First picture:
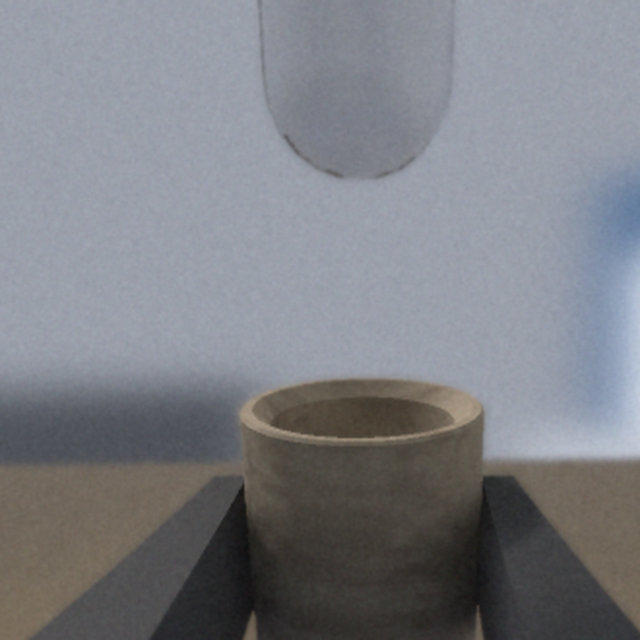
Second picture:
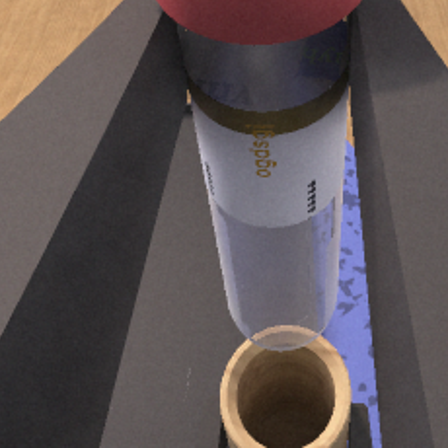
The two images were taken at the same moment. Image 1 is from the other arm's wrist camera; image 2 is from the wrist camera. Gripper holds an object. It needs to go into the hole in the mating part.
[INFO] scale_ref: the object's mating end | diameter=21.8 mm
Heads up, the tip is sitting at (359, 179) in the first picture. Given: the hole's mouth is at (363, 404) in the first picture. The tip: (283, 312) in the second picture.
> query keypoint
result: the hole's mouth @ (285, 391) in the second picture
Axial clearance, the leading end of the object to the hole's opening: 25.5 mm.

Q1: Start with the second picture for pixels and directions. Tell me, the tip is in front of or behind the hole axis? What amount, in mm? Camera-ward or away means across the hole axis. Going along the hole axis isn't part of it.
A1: 7.0 mm behind

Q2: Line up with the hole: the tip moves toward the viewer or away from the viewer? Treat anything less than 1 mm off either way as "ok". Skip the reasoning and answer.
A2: toward

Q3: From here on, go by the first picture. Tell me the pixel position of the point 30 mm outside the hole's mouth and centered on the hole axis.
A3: (358, 134)

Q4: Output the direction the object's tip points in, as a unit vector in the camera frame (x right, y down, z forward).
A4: [0.00, 0.94, 0.34]

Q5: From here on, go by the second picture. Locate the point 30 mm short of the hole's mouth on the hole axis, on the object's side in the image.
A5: (282, 339)

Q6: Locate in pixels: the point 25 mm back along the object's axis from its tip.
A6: (280, 255)

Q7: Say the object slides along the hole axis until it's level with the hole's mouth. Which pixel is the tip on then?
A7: (286, 358)

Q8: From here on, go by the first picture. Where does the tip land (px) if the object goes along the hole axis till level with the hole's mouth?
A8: (363, 390)
